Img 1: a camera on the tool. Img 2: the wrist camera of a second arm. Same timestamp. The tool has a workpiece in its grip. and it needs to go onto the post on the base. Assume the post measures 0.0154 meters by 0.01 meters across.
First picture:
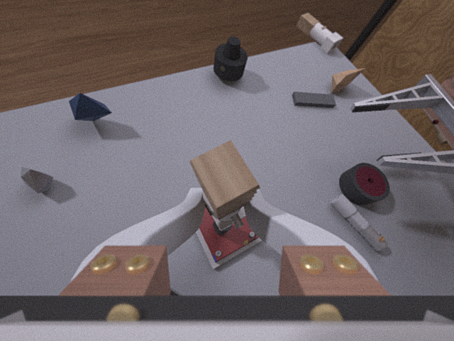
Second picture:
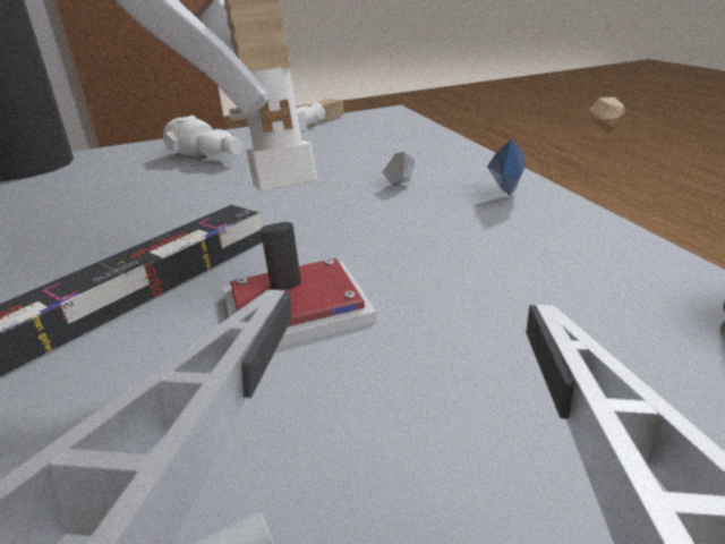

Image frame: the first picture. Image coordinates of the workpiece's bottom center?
(224, 207)

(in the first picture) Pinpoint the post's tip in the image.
(224, 221)

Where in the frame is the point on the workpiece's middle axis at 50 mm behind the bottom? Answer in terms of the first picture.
(224, 191)

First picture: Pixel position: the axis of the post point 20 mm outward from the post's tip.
(228, 216)

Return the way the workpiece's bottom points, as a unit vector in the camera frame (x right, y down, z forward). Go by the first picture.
[0.00, 0.32, 0.95]

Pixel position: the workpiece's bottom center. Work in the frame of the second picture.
(284, 182)

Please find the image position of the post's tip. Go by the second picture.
(276, 227)

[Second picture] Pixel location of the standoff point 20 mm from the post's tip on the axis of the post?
(270, 186)

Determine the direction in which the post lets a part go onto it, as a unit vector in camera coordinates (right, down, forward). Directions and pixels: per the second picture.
[0.06, 0.88, 0.46]

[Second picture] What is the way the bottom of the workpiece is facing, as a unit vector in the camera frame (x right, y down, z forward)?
[0.13, 0.94, 0.31]

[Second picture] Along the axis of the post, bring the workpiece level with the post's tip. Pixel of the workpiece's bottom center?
(290, 224)

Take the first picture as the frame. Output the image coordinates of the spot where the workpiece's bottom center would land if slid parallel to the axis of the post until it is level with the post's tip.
(220, 213)

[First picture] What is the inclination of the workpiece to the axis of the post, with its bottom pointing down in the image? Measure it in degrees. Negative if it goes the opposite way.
-5.3

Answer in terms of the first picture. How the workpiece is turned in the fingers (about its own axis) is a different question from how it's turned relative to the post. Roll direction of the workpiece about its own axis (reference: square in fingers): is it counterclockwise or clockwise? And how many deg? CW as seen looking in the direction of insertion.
Counterclockwise, 29.0 degrees

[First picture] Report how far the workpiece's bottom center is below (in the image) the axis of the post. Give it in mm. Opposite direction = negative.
-6

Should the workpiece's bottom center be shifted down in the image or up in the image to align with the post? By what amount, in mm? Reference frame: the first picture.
Down, 6 mm

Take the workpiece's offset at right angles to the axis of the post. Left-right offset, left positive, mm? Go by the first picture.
3 mm

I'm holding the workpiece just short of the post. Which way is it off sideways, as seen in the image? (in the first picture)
Left.

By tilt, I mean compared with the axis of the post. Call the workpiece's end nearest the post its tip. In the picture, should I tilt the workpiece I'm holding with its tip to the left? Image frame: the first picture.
Yes

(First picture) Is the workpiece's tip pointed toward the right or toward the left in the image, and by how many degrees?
Toward the right, 8.6°

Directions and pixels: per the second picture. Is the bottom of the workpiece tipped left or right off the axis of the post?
Right

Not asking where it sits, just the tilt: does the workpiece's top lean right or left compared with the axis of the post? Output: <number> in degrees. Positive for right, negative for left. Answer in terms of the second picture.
-2.0
